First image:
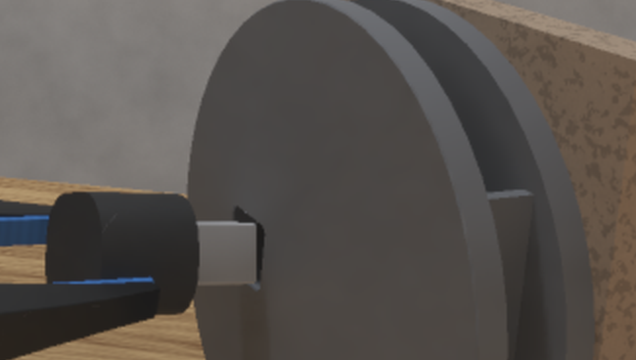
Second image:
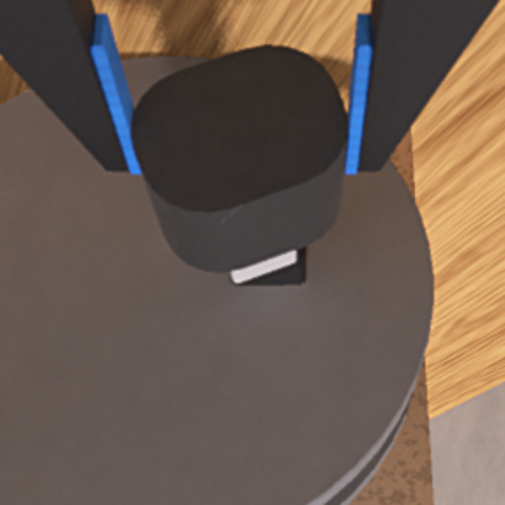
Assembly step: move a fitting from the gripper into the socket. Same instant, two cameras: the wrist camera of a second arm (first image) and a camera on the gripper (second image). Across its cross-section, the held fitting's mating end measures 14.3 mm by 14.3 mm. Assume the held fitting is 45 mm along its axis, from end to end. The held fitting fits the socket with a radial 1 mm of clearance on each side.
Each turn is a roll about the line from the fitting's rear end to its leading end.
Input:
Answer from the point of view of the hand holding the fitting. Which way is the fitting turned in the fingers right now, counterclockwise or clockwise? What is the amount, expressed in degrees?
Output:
counterclockwise, 21.2 degrees

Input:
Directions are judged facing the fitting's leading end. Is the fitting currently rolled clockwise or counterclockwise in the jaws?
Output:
clockwise

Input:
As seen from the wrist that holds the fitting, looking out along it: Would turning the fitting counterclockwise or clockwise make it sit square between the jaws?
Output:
clockwise
